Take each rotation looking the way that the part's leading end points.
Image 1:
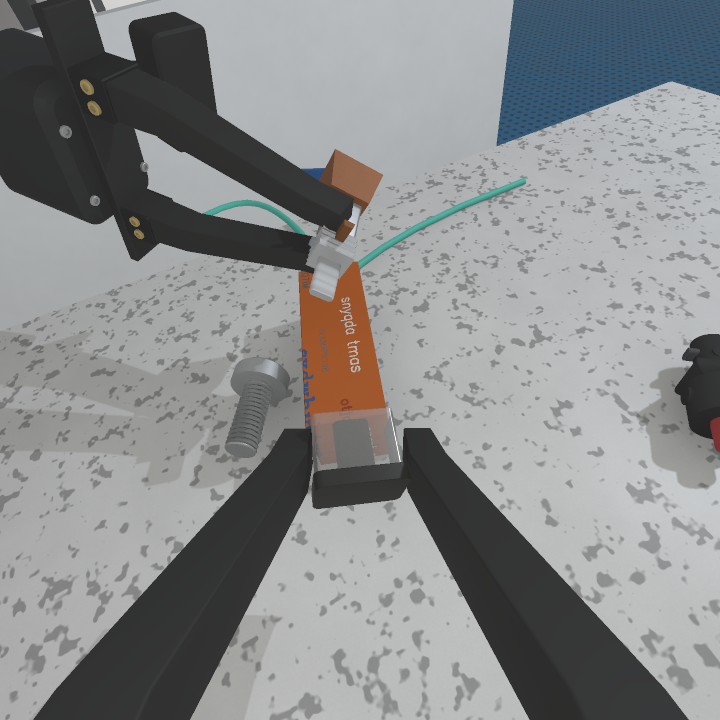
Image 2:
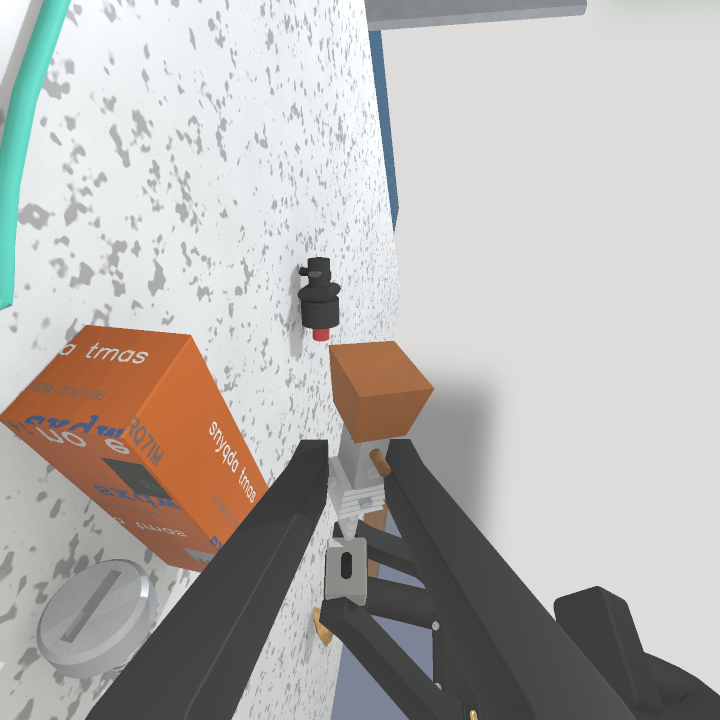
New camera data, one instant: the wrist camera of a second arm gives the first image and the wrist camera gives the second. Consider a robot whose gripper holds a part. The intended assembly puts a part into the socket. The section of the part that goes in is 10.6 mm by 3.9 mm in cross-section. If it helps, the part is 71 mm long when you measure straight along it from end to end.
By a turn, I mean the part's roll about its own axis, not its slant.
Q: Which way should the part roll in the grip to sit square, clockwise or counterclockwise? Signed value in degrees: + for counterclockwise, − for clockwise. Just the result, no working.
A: -21
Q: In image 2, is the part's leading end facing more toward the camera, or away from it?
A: away
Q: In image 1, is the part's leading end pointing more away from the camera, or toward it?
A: toward
